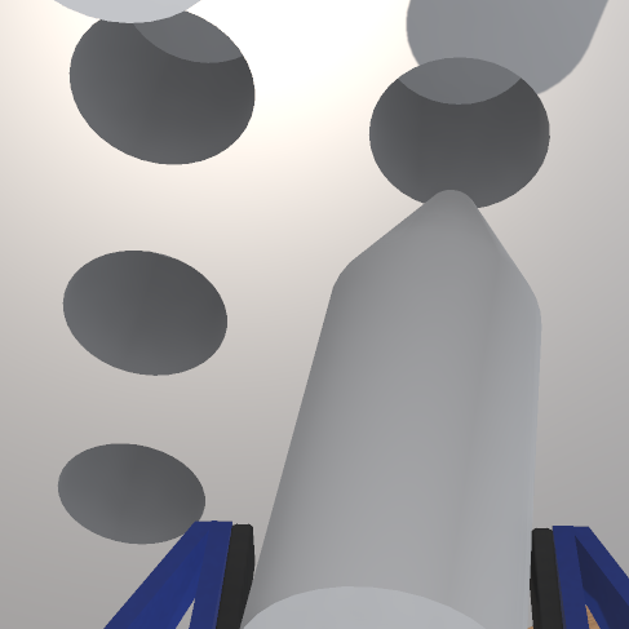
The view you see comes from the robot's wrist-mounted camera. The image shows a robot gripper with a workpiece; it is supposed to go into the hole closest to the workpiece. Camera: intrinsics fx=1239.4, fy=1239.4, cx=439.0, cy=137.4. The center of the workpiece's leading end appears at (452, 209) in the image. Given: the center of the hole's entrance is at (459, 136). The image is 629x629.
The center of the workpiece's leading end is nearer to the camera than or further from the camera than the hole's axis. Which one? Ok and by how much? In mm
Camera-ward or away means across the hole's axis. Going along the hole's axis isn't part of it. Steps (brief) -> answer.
Tip at (452, 209), hole at (459, 136)
Gap along the axis ≈ 18.7 mm
Pushed straight in, it lands at (452, 125)
Its miss has a component of 10.8 px nearer to the camera
Scale that way ≈ 6.42 px/mm
Offset = 10.8 / 6.42 = 1.7 mm
Answer: 1.7 mm nearer
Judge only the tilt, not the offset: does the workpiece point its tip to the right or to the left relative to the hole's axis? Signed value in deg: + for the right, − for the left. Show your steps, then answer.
Tip at (452, 209)
50 mm back along its center line: (397, 551)
If it were straight, that would be at (450, 556)
The difference has a component of 52.1 px to the left
At about 11.8 px/mm, that's 52.1 / 11.8 = 4.4 mm
Its tail end leans asin(4.4 / 50) = 5° that way, so its tip points to the right
Answer: 5
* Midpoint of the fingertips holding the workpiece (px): (392, 543)
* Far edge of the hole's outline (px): (459, 209)
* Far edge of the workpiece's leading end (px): (452, 228)
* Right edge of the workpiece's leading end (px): (475, 210)
